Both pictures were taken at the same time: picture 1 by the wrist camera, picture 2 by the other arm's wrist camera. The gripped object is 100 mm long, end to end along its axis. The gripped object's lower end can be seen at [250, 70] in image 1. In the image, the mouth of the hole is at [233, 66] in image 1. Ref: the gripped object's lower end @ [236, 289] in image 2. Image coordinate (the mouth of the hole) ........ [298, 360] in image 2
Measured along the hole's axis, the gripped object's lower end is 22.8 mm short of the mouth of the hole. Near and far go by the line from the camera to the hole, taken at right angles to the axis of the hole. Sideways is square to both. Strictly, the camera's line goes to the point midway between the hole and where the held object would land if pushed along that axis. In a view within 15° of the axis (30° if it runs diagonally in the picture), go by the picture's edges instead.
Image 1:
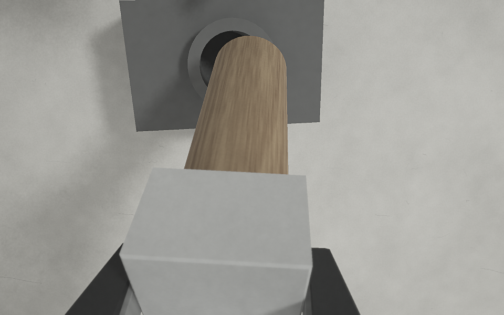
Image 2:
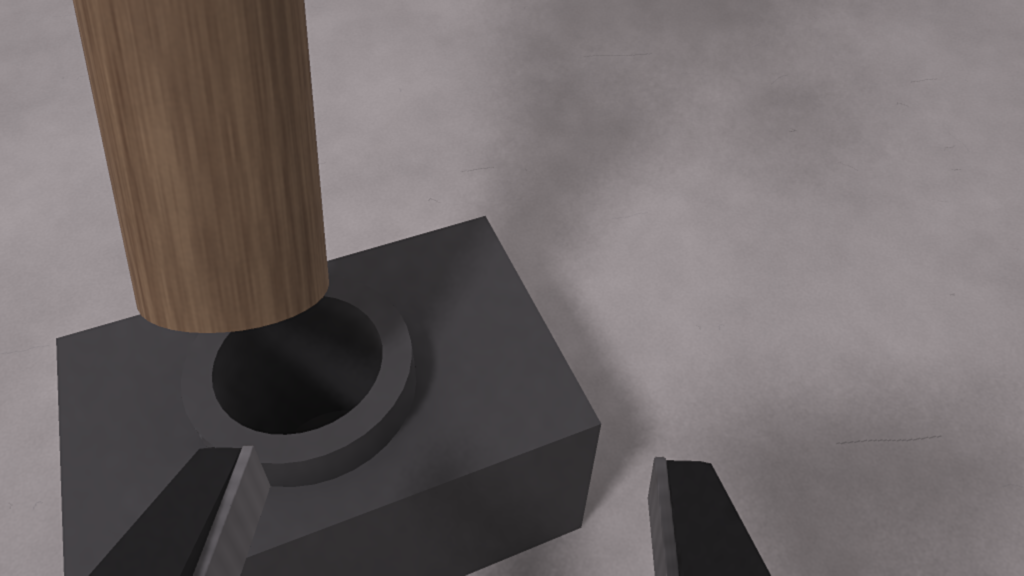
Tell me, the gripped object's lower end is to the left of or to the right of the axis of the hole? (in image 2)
Left
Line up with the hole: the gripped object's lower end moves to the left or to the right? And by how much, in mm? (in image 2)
5.2 mm right
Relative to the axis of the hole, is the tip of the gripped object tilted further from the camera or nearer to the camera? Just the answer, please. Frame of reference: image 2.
Nearer
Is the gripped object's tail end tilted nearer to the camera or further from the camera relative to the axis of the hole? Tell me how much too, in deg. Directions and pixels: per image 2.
22° further
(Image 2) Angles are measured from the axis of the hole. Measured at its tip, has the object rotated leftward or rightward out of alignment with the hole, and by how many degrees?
Leftward, 12°
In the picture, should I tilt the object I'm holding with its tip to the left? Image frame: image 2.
No
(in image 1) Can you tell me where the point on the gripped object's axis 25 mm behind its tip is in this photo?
[245, 104]
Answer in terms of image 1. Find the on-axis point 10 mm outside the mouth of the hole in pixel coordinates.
[235, 68]
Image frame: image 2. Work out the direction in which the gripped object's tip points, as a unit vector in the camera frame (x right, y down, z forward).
[-0.02, 0.91, 0.42]
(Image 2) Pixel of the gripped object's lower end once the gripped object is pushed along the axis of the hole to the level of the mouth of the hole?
[270, 368]
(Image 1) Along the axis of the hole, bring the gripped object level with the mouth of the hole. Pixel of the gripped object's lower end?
[244, 66]
